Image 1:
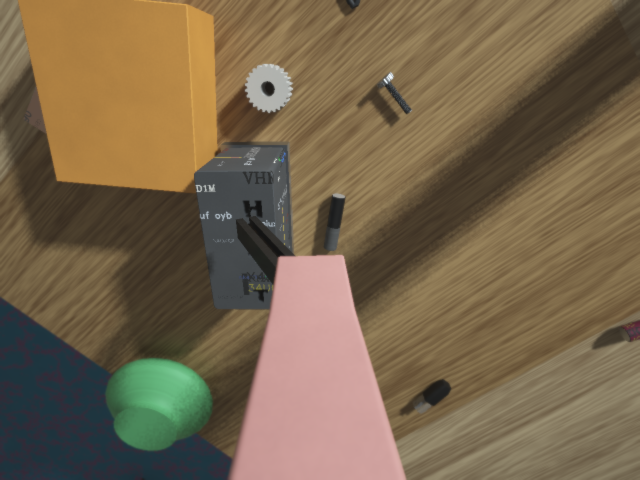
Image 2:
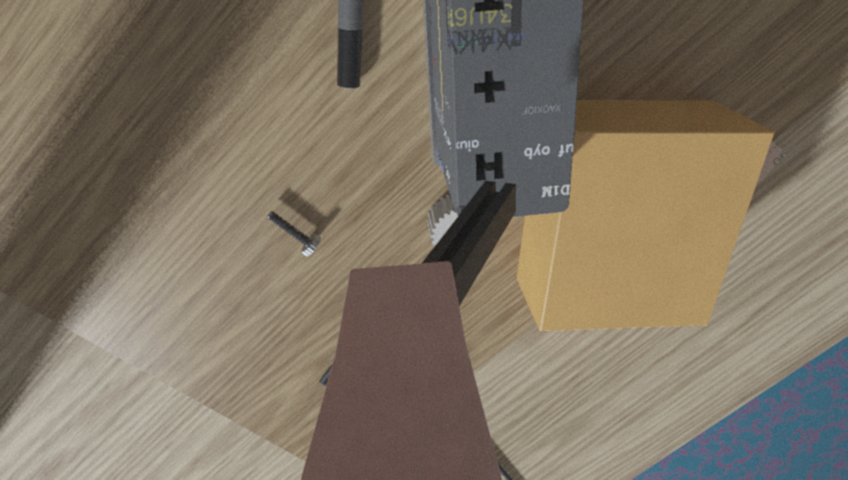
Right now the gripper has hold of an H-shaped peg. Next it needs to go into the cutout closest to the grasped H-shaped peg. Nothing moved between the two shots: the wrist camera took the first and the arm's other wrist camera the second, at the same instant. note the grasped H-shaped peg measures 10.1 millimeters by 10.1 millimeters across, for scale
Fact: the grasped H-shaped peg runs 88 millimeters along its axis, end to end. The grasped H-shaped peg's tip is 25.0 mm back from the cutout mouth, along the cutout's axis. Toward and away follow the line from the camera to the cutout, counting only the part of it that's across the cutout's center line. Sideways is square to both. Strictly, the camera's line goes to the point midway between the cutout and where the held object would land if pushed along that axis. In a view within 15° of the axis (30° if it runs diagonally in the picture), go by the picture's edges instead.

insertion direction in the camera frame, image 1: [0.02, -0.41, 0.91]
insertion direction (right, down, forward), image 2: [-0.09, -0.48, 0.87]
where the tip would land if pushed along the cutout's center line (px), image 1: [255, 209]
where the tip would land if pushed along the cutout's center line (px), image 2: [485, 166]
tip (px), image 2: [500, 196]
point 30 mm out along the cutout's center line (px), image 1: [241, 231]
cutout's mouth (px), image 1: [252, 209]
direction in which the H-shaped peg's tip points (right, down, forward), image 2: [0.39, -0.47, 0.79]
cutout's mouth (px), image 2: [490, 166]
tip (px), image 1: [246, 227]
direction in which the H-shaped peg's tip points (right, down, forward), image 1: [-0.47, -0.37, 0.81]
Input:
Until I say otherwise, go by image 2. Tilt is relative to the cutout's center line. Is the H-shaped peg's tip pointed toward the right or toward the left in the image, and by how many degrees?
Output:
Toward the right, 26°
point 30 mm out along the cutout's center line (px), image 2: [509, 202]
